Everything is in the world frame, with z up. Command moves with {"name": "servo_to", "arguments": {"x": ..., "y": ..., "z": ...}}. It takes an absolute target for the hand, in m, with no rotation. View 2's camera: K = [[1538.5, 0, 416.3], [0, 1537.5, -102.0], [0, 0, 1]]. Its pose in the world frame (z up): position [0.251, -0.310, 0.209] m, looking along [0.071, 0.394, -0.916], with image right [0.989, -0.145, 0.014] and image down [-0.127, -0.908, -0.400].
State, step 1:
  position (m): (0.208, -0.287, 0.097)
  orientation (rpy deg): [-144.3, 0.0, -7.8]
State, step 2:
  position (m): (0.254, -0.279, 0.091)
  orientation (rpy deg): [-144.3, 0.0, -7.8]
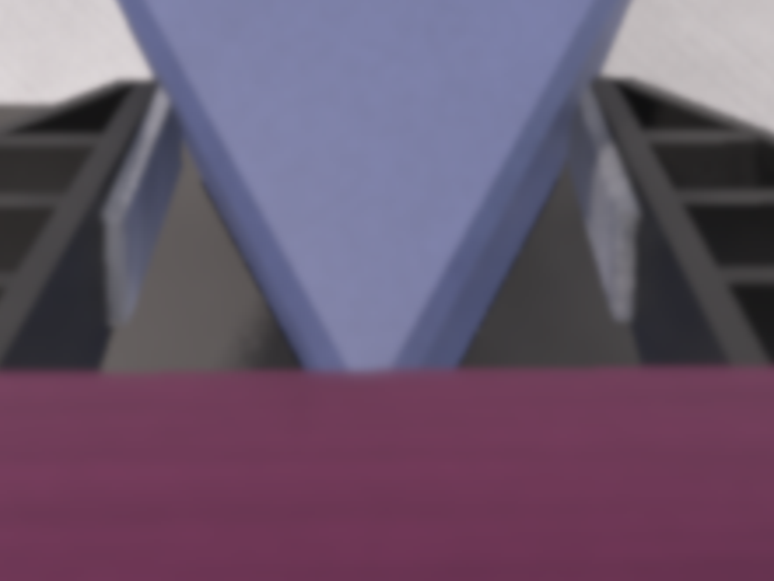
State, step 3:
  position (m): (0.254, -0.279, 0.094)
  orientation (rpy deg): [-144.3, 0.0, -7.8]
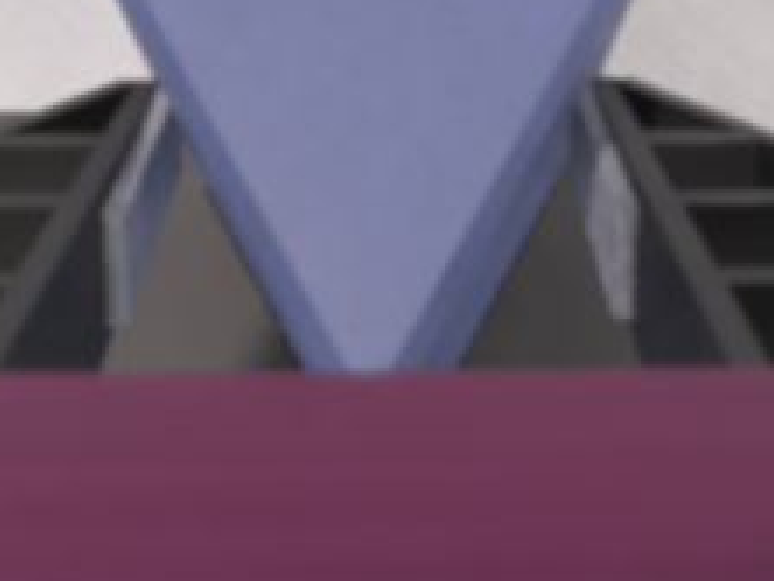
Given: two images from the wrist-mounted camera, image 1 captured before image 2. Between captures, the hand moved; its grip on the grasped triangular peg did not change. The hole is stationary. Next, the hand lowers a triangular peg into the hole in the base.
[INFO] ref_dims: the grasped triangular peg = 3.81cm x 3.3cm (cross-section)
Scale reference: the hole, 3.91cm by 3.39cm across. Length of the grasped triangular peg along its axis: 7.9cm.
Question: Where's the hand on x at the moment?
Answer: 0.254 m
